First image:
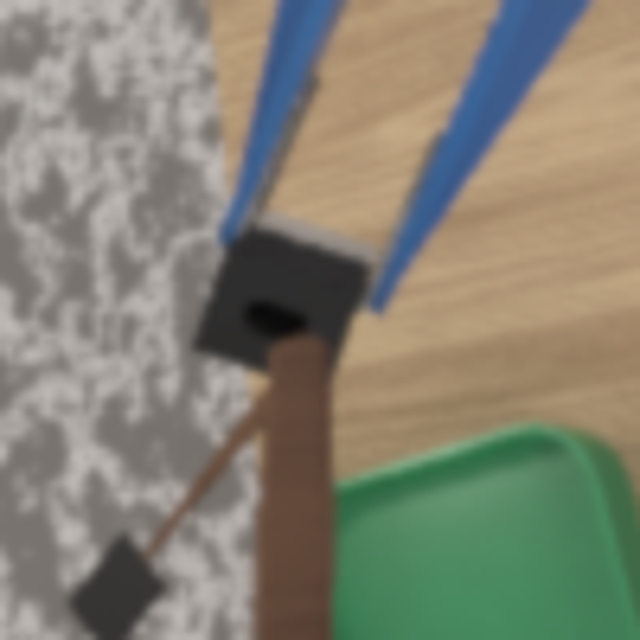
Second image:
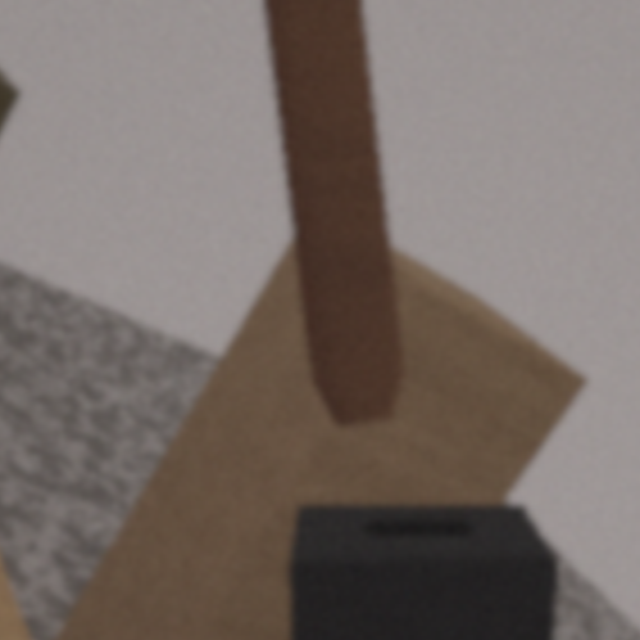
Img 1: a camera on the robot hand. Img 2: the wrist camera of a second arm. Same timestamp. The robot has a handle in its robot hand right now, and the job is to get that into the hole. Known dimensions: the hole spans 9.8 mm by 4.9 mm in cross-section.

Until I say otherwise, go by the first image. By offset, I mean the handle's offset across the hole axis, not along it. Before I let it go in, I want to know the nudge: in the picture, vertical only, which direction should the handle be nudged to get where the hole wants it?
Up
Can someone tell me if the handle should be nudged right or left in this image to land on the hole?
It should be nudged left.
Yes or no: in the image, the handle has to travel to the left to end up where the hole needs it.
Yes
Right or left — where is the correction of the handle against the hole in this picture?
Left
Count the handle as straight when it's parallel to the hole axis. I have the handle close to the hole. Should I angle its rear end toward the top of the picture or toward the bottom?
Top
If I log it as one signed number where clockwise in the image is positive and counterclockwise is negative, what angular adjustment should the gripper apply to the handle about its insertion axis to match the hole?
24°
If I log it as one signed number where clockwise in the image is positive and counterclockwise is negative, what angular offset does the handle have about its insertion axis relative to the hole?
-24°
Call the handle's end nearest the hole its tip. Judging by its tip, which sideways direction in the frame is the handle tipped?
Left
